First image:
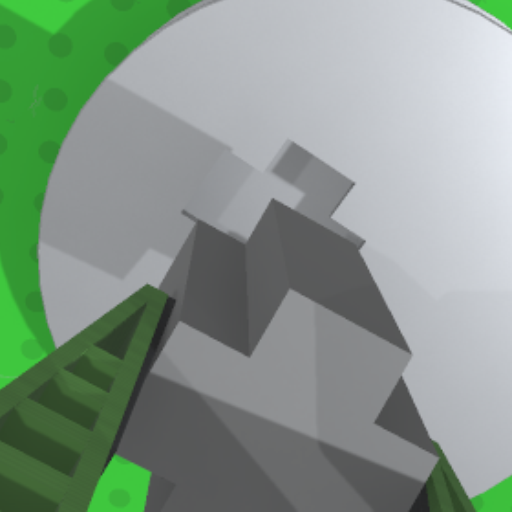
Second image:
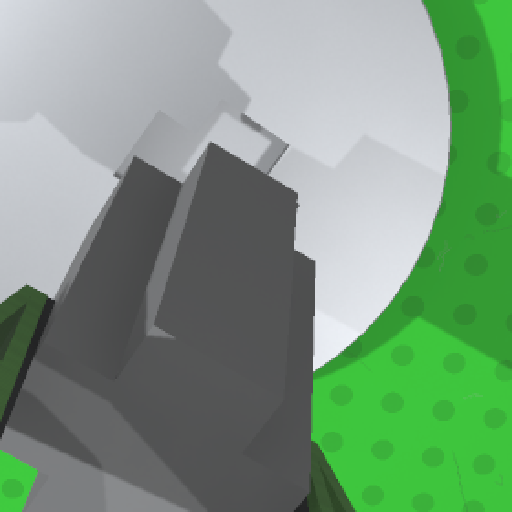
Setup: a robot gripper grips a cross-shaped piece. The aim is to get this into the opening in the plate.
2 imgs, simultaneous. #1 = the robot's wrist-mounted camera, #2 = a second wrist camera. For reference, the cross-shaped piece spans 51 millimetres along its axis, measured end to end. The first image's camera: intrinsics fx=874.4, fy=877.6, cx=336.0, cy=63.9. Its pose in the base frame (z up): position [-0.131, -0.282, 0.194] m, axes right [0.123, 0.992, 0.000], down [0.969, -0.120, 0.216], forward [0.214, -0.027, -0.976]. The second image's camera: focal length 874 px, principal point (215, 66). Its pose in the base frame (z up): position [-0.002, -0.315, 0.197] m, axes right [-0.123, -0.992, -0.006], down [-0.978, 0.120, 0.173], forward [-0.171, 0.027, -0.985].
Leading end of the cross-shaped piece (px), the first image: (263, 309)
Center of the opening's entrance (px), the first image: (273, 227)
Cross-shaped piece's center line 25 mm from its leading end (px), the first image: (268, 366)
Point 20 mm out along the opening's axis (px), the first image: (266, 268)
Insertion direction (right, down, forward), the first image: [0.00, -0.22, 0.98]
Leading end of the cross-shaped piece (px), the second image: (200, 245)
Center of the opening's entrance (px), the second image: (206, 190)
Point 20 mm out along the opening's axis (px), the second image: (205, 223)
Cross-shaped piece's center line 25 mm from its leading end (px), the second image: (177, 333)
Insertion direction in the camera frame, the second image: [0.01, -0.17, 0.98]
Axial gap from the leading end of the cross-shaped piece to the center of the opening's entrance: 33.8 mm
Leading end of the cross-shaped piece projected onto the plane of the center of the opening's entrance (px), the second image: (204, 185)
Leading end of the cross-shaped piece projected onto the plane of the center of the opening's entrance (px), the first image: (276, 231)

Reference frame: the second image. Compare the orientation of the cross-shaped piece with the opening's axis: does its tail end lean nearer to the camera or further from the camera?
Further

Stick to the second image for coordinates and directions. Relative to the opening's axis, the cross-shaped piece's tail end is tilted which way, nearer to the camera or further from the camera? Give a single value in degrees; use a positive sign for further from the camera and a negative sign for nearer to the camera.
9

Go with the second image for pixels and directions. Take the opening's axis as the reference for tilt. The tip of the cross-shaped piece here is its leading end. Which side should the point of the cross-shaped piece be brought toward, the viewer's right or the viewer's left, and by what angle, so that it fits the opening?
The viewer's left, 6°

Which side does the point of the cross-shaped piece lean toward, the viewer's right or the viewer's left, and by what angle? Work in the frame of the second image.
The viewer's right, 6°

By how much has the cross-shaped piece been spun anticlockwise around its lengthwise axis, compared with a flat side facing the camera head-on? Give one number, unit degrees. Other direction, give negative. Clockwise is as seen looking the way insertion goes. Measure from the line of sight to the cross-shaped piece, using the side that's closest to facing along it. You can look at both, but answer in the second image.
-17

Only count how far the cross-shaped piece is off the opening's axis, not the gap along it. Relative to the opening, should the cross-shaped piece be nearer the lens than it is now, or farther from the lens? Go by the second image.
Farther

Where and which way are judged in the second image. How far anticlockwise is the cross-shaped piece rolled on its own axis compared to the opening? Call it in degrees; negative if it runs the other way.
4

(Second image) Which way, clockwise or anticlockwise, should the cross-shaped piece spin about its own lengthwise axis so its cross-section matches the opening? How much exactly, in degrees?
Clockwise, 4°

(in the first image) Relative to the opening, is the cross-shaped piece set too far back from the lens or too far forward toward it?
Too far back from the lens, 1.0 mm.

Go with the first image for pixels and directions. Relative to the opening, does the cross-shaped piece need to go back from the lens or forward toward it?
Forward toward the lens, 1.0 mm.
